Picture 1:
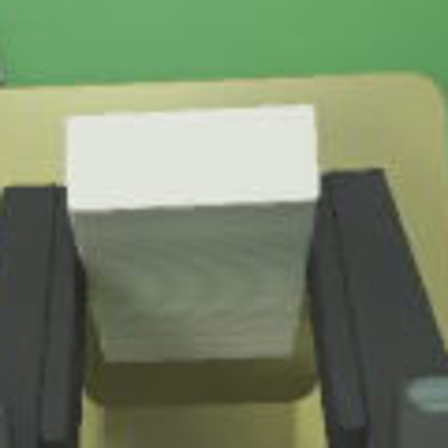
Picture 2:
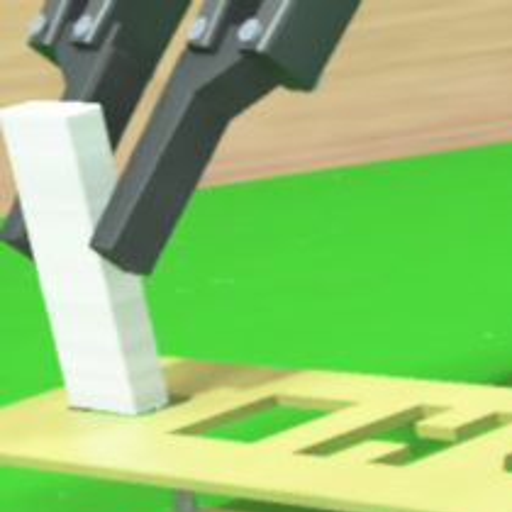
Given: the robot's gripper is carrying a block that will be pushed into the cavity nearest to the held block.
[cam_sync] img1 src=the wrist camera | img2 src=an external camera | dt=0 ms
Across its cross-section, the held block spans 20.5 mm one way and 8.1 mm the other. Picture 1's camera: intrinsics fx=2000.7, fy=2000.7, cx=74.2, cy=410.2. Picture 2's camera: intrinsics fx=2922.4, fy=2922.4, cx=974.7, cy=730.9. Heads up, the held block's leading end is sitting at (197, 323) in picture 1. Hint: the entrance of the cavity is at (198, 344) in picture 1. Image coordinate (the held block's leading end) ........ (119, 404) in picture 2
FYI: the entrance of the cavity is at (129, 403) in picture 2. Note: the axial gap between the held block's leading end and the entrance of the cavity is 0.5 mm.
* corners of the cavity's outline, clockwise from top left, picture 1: (77, 287), (315, 278), (322, 401), (81, 409)
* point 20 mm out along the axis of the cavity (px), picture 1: (202, 298)
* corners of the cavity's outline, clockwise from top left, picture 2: (59, 408), (119, 388), (200, 397), (141, 418)
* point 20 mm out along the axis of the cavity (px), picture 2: (104, 299)
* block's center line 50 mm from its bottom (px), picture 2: (56, 139)
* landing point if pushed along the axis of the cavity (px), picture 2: (120, 406)
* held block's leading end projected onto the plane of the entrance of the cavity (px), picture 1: (197, 324)
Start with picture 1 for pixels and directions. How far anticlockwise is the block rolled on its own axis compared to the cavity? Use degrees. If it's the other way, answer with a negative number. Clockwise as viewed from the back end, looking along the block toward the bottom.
0
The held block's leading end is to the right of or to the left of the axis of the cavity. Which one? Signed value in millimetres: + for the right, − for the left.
0
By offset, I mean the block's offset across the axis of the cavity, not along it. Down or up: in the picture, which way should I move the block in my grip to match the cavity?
down
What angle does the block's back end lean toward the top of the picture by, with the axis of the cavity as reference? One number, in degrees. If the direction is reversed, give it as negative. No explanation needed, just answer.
0
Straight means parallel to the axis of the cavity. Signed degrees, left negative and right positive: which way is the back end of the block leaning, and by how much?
-2°
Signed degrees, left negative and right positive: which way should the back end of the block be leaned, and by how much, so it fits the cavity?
+2°
